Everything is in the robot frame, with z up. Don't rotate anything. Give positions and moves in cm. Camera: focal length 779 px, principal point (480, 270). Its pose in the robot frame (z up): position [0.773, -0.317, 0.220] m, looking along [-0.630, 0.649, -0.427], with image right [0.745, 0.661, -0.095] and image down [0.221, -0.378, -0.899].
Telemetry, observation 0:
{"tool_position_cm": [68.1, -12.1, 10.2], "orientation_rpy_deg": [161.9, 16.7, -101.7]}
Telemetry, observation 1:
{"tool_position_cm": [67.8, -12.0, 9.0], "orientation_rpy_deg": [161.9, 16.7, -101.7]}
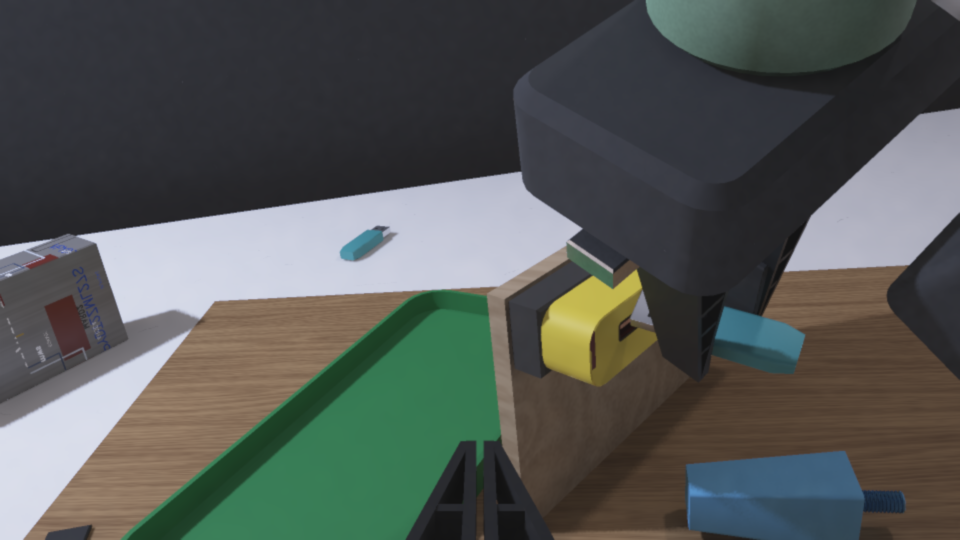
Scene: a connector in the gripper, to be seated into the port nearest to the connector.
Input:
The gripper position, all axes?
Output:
[67.8, -12.0, 9.0]
